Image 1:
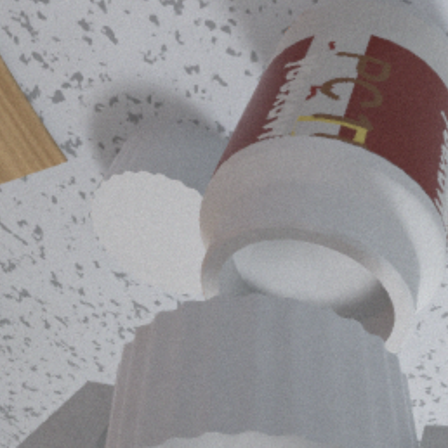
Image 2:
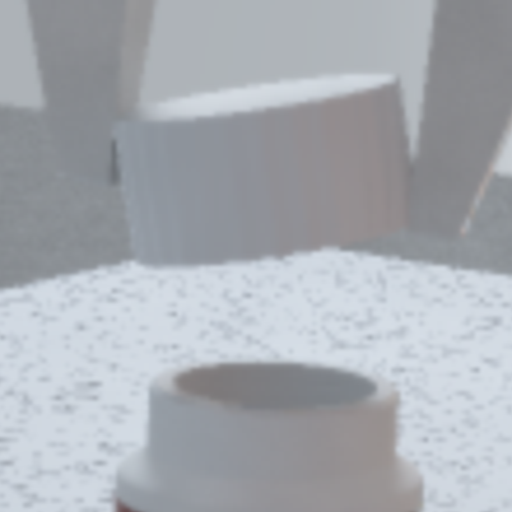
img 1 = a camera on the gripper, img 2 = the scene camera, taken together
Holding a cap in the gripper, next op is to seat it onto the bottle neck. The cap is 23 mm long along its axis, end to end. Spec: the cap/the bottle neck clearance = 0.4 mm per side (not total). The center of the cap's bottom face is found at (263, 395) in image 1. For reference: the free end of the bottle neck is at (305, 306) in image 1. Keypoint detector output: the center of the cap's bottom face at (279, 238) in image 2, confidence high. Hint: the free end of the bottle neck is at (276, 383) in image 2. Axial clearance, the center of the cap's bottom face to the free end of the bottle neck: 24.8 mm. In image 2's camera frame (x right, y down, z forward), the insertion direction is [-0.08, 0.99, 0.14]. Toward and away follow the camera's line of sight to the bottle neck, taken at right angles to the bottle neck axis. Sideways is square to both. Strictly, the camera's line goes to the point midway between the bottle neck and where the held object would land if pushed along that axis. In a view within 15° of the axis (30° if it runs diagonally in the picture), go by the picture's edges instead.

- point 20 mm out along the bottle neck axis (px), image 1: (283, 395)
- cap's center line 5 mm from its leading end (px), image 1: (263, 422)
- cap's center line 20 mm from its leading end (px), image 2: (259, 113)
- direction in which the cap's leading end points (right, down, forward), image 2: [0.13, 0.98, 0.14]
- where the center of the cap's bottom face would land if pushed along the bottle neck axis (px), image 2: (271, 392)
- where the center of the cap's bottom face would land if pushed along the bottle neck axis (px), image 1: (293, 281)

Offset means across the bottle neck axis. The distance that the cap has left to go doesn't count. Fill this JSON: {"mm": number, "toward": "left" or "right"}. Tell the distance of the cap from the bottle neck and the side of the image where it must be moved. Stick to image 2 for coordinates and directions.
{"mm": 0.7, "toward": "right"}

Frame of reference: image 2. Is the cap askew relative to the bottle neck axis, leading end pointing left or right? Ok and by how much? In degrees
right, 12°

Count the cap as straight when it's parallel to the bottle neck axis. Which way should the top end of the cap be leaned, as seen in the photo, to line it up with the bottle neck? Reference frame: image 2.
Right

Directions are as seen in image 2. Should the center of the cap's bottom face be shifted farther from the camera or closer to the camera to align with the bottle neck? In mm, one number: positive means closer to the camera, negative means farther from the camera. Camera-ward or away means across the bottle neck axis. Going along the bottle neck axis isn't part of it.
-6.2

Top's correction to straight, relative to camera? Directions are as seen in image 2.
2° toward the camera.
